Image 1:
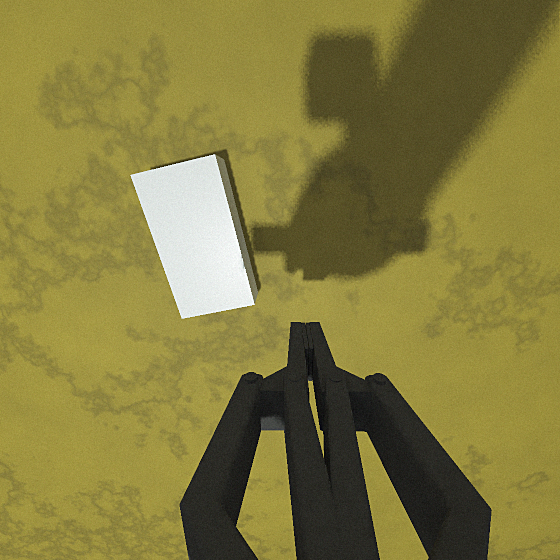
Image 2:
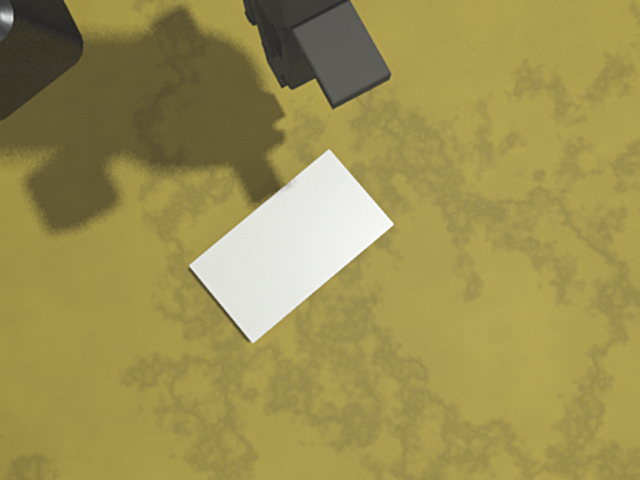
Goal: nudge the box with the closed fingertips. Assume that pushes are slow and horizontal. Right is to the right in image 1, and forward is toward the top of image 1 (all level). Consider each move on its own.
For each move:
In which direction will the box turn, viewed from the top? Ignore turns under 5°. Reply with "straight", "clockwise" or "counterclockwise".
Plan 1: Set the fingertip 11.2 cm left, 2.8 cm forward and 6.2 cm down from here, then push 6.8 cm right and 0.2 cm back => counterclockwise
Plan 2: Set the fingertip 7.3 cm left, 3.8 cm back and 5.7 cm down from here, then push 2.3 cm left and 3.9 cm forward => clockwise
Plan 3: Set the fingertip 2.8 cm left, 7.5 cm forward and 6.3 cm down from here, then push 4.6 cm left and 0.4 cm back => counterclockwise
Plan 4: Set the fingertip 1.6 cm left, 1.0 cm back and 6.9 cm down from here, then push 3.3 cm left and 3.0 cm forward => clockwise
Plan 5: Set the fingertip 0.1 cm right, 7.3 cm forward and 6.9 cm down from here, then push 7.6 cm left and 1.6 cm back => counterclockwise
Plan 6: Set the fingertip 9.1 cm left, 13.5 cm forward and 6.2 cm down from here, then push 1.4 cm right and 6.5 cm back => straight
